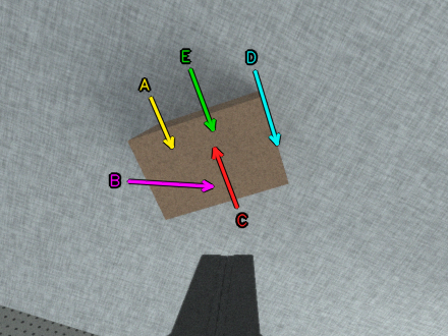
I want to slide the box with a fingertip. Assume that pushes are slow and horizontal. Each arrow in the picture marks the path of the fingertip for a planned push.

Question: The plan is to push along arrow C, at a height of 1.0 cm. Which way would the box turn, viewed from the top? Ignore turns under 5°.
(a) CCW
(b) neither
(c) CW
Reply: c
